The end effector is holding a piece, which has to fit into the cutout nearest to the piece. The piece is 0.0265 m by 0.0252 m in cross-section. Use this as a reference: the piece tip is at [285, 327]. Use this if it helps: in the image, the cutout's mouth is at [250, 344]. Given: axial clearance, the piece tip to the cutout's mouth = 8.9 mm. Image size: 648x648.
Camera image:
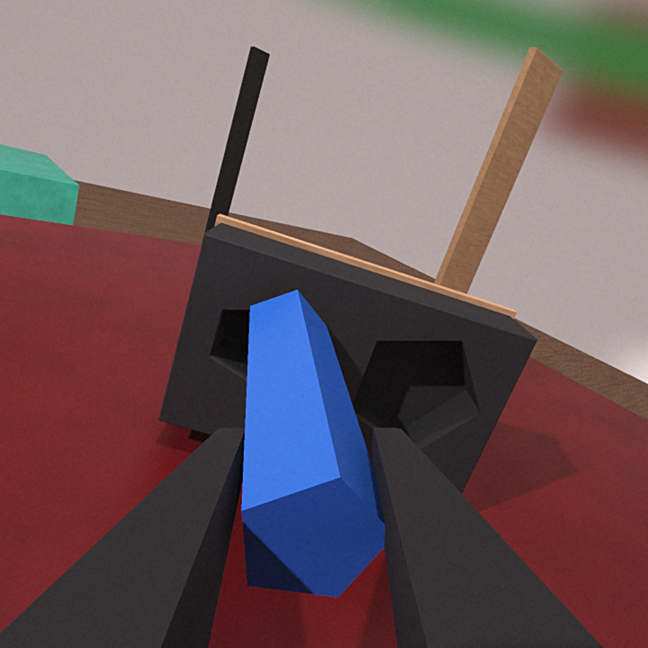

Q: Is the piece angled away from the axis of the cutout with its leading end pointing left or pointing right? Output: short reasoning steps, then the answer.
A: Leading end at [285, 327]
50 mm back along its center line: [295, 407]
If it were straight, that would be at [270, 394]
The difference has a component of 28.5 px right
At about 4.12 px/mm, that's 28.5 / 4.12 = 6.9 mm
Its tail end leans asin(6.9 / 50) = 8° that way, so its leading end points left
Answer: left
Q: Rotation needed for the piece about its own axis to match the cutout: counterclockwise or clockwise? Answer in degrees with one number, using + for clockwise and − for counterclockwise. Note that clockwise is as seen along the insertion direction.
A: 18
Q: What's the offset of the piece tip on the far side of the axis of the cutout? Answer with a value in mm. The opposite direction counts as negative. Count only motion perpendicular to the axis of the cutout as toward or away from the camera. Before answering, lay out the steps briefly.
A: Leading end at [285, 327], cutout at [250, 344]
Gap along the axis ≈ 8.9 mm
Pushed straight in, it lands at [287, 319]
Its miss has a component of 34.4 px toward the camera
Scale that way ≈ 2.63 px/mm
Offset = 34.4 / 2.63 = 13.1 mm
Answer: -13.1
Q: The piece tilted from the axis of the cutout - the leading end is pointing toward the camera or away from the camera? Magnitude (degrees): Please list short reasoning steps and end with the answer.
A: Leading end at [285, 327]
50 mm back along its center line: [295, 407]
If it were straight, that would be at [270, 394]
The difference has a component of 5.7 px away from the camera
At about 3.72 px/mm, that's 5.7 / 3.72 = 1.5 mm
Its tail end leans asin(1.5 / 50) = 2° that way, so its leading end points toward the camera
Answer: toward, 2°
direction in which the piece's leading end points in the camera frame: [-0.12, -0.38, 0.92]
